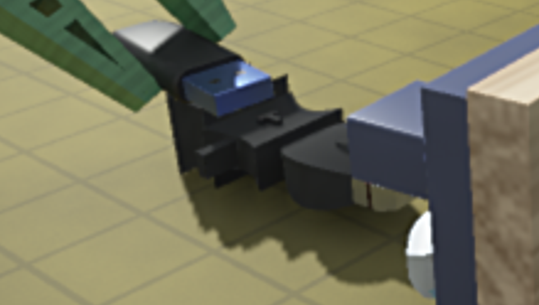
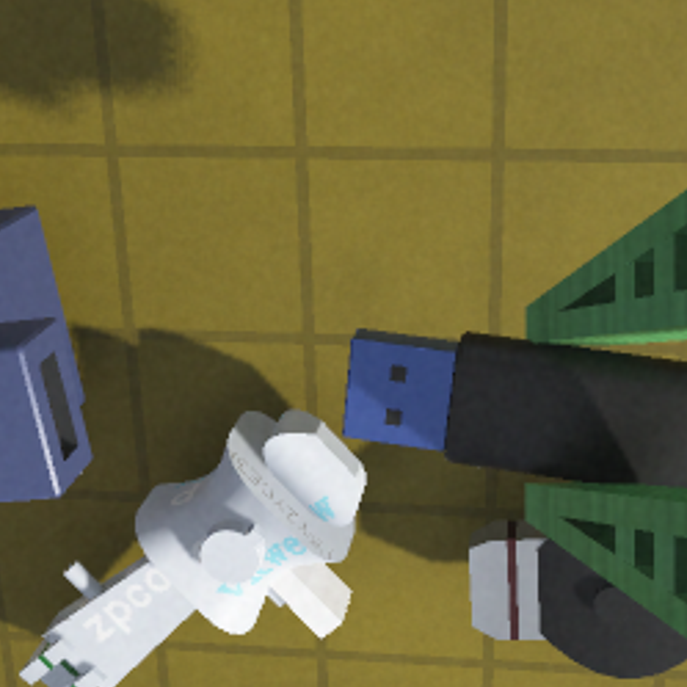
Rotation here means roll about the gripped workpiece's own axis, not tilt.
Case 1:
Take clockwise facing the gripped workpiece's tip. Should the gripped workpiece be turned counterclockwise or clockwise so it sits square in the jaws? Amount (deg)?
counterclockwise, 21°

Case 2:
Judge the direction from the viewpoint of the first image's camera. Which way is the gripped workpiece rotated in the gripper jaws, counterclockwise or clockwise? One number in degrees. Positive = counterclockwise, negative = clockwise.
-21

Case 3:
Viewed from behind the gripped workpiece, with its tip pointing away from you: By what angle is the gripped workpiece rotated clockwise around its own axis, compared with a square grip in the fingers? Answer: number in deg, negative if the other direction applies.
-21
